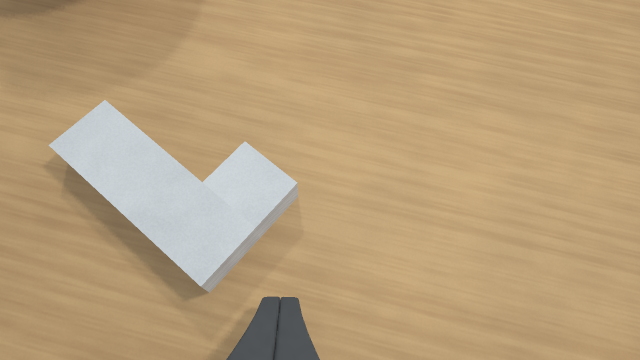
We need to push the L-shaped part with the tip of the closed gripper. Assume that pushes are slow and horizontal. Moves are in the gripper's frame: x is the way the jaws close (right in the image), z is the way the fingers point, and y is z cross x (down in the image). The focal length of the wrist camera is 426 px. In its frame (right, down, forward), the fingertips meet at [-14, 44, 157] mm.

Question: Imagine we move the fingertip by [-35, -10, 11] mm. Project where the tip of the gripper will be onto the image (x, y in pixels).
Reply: [190, 259]

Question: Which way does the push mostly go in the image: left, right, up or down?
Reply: left

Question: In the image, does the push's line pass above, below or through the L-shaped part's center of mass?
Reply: Below it

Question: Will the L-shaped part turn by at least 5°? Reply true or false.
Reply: true

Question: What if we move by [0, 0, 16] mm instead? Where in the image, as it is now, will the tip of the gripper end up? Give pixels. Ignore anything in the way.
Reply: [283, 273]
